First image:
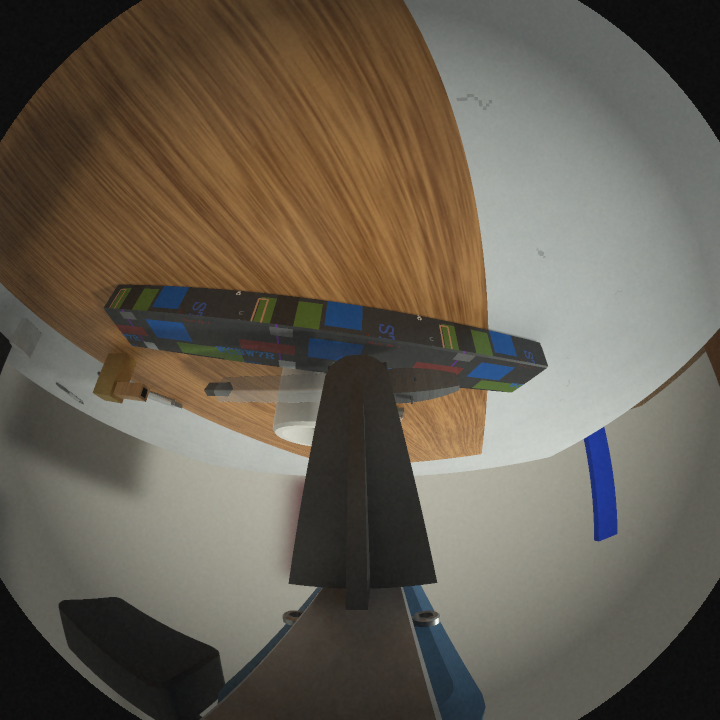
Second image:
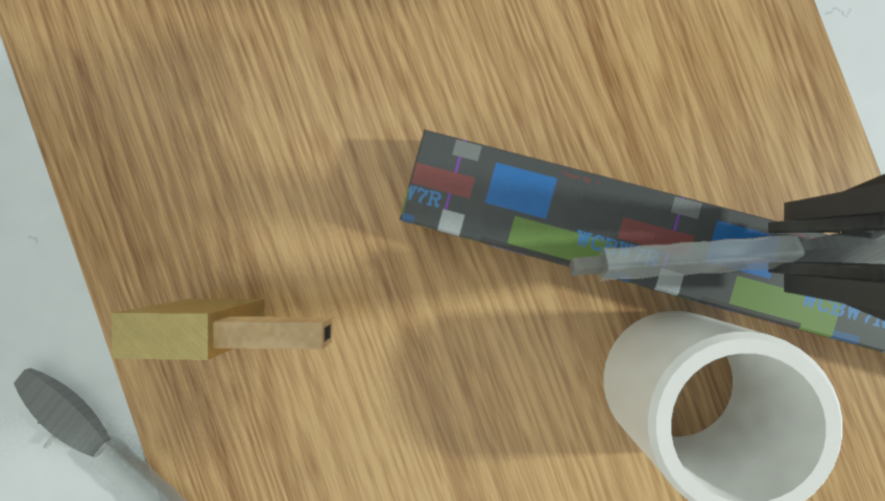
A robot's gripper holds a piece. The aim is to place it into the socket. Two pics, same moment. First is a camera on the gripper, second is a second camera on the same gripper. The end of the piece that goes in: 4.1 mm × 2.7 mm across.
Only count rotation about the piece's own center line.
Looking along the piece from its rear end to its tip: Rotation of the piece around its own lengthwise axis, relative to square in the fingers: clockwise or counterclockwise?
clockwise
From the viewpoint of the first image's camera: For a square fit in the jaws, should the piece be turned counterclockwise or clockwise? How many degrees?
counterclockwise, 25.4 deg
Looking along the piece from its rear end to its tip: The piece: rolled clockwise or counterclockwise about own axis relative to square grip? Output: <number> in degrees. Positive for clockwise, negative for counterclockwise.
25.4
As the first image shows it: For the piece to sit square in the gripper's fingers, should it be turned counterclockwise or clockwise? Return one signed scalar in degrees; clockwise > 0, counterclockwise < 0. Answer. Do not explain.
-25.4
